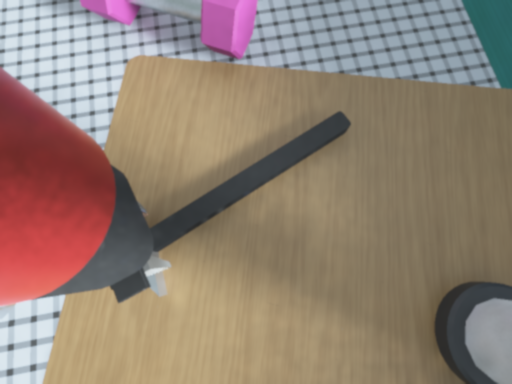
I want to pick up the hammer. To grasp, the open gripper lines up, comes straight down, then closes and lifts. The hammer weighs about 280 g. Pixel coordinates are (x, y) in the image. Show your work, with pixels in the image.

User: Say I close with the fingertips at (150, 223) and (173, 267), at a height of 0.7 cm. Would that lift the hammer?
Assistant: Way in: clear.
The fingers overlap it by 0.9 cm from their tips.
Width at the pads: 1.9 cm
Once gripped, the pads press on it head-on.
Weight: about 280 g
Center of mass: (155, 235), 0.2 cm horizontally from the middle of where it's gripped
The pads can hold that.
Answer: Yes.
